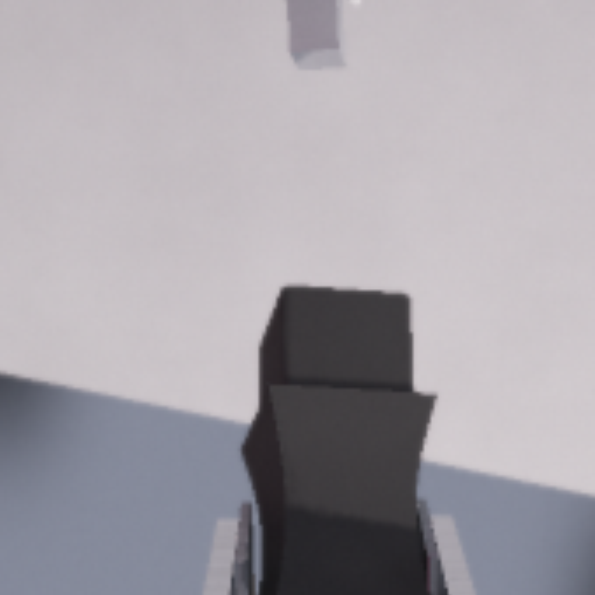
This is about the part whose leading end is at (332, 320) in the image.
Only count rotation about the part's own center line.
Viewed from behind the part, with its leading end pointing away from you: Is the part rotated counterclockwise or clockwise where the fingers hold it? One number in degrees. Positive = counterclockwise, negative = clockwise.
-11

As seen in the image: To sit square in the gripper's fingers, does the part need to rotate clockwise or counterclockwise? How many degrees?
Counterclockwise, 11°

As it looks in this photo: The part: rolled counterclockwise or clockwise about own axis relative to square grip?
Clockwise

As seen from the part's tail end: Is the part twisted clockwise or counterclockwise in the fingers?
Clockwise

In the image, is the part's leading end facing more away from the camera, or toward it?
Away
